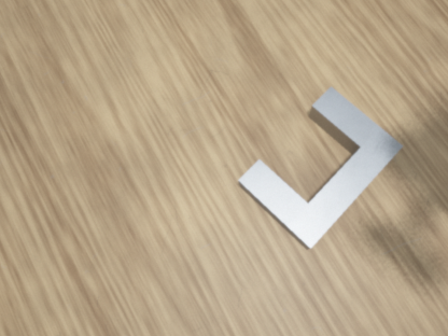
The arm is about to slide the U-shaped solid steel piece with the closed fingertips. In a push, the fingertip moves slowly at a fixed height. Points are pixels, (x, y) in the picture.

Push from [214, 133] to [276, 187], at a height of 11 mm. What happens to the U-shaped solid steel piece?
It slides, and turns counterclockwise by about 20° (seen from above).
